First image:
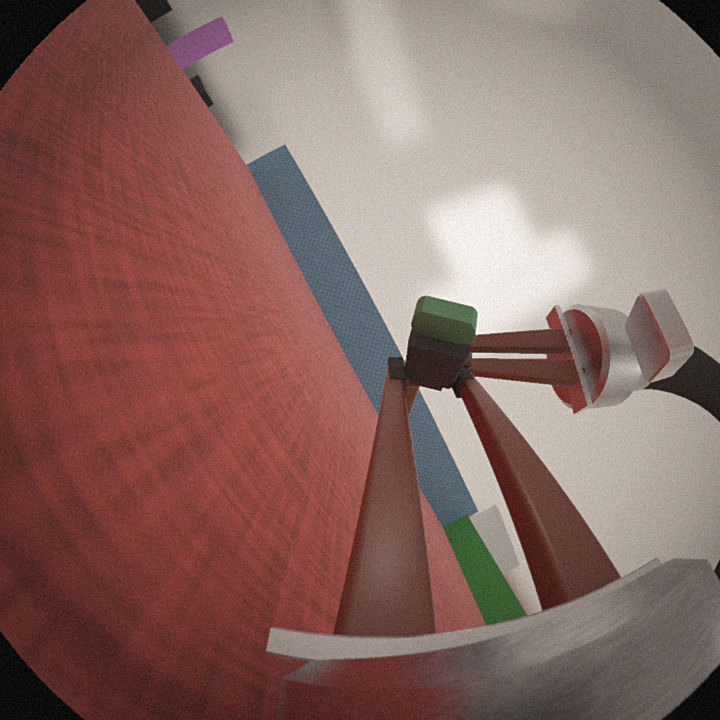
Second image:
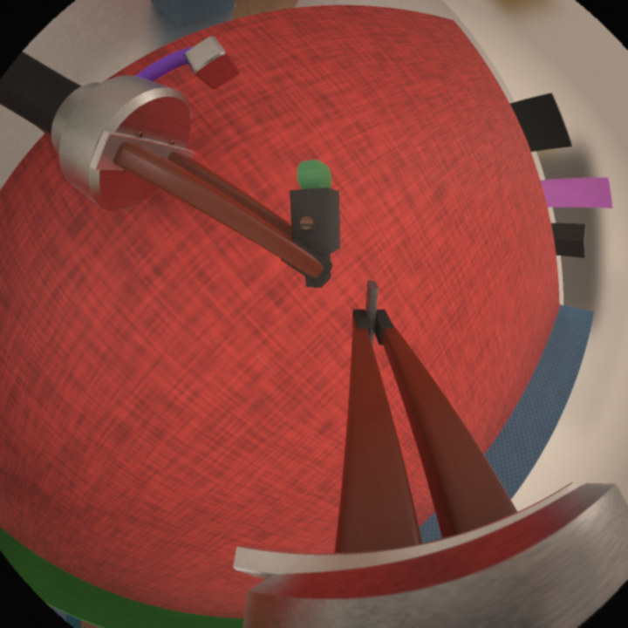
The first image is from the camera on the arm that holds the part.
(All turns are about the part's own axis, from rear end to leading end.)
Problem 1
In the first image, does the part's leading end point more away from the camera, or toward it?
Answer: away
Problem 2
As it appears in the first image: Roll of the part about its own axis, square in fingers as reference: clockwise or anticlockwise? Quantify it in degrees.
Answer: 16 deg clockwise
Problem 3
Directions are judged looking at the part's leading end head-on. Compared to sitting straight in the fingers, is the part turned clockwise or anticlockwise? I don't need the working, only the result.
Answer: anticlockwise
